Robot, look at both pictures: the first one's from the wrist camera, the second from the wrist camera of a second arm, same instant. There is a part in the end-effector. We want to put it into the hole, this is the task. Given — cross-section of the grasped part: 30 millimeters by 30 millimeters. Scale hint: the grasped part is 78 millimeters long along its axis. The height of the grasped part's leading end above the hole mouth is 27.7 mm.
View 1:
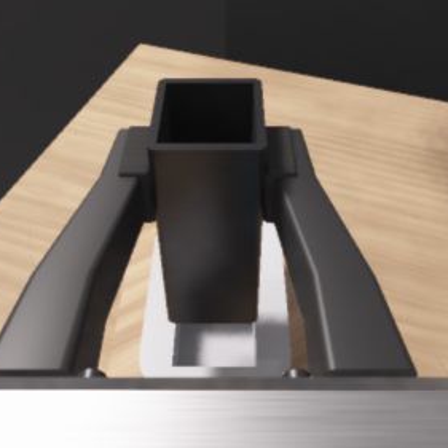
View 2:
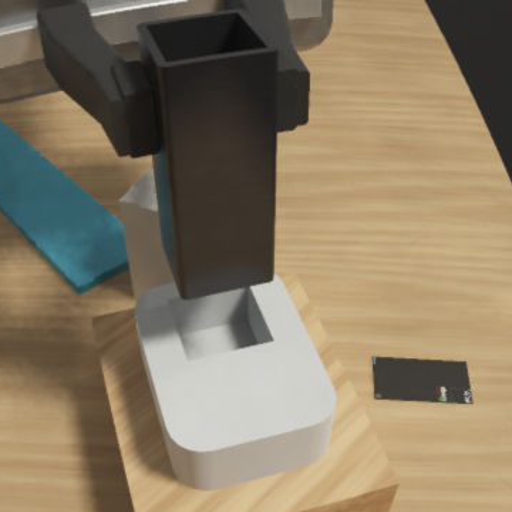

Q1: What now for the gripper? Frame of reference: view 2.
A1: It's lined up and straight, so guide it straight in.

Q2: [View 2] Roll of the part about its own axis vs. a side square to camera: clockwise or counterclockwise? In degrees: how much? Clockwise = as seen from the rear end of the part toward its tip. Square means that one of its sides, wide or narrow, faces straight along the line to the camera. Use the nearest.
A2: 14° counterclockwise
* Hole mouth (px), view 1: [215, 325]
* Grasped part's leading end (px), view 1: [213, 282]
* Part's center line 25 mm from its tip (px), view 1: [212, 236]
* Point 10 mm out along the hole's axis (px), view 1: [214, 310]
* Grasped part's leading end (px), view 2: [216, 260]
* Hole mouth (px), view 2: [219, 319]
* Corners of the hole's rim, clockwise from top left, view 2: [167, 299], [248, 282], [274, 341], [187, 361]
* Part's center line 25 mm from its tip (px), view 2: [213, 197]
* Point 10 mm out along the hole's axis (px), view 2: [218, 299]
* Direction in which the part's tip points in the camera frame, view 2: [0.06, 0.62, 0.78]
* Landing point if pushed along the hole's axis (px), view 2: [219, 319]
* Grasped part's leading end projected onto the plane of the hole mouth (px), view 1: [215, 325]
